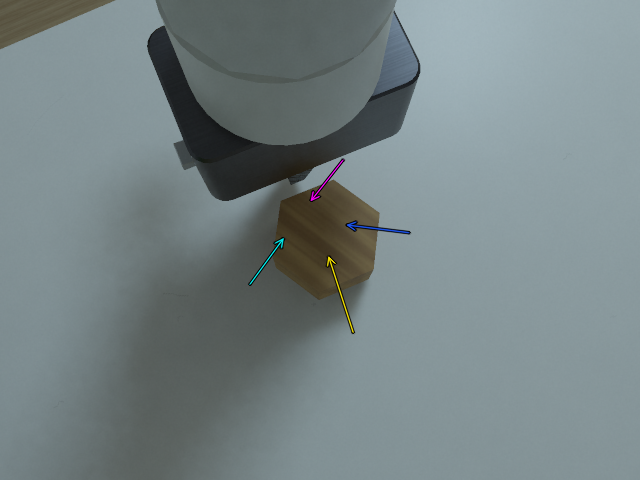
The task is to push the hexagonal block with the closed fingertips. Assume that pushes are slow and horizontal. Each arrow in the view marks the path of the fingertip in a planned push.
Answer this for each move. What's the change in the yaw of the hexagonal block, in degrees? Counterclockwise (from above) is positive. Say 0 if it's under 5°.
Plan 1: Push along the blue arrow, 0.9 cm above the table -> 23
